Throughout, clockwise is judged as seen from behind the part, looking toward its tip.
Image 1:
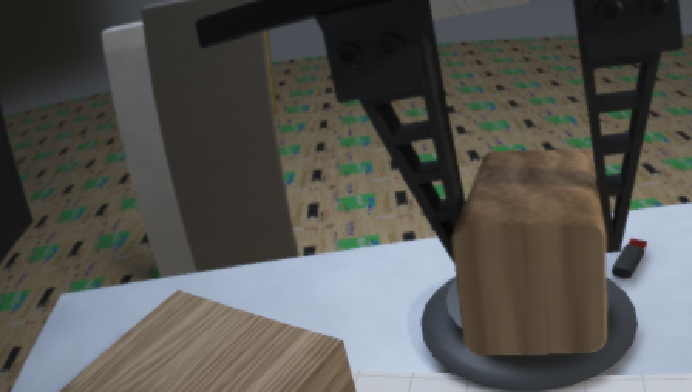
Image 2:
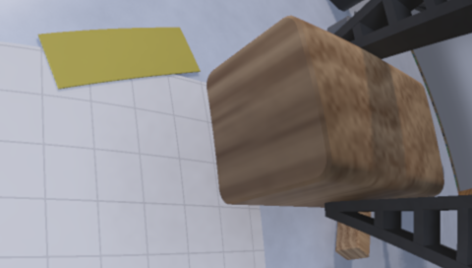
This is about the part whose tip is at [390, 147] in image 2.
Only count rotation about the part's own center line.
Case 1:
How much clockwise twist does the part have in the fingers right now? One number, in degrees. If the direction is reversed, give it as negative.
-6.8
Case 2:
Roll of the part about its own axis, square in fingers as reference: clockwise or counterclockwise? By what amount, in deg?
Counterclockwise, 6.8 deg
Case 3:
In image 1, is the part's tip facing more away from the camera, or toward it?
Toward
